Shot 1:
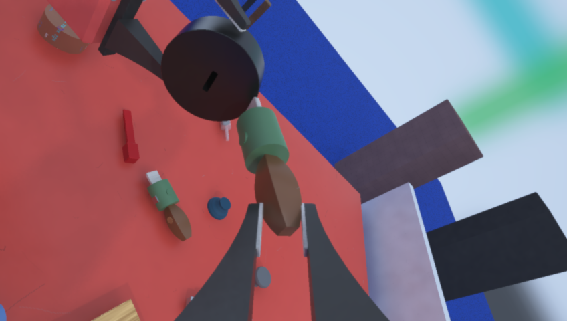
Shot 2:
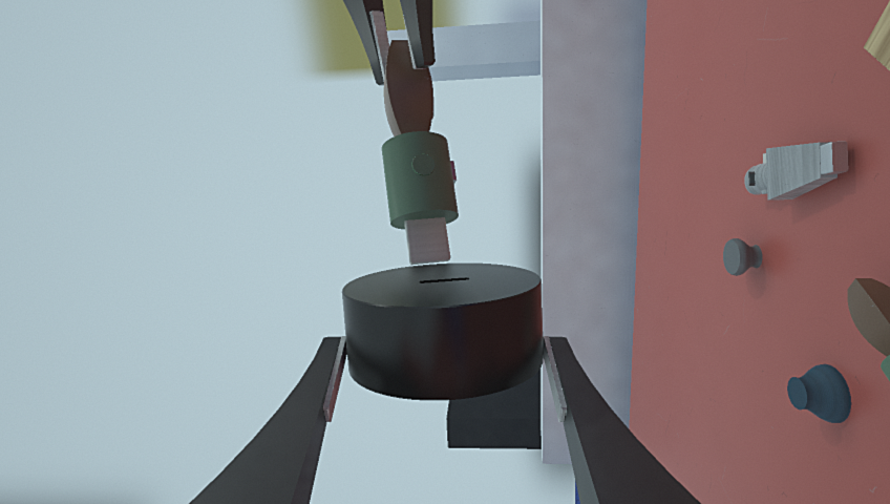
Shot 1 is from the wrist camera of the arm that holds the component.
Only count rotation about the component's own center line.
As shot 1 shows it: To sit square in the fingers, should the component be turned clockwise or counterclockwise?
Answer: Counterclockwise

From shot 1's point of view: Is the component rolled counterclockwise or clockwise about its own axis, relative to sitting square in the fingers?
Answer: Clockwise

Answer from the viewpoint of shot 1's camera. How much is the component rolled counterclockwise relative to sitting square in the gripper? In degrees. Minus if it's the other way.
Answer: -30

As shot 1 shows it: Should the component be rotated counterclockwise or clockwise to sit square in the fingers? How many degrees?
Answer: 30° counterclockwise
